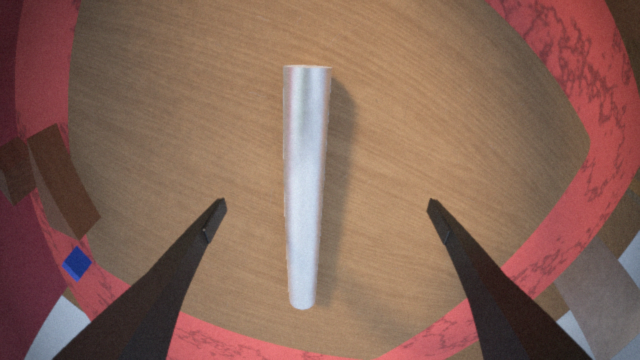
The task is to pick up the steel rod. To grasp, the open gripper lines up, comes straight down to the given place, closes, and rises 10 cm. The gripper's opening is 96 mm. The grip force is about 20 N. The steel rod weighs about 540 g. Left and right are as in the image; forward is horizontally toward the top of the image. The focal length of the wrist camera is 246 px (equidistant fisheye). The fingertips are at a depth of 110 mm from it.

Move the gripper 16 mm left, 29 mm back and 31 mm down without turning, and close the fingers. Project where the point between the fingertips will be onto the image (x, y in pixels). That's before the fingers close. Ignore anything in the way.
(301, 213)

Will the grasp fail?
No.
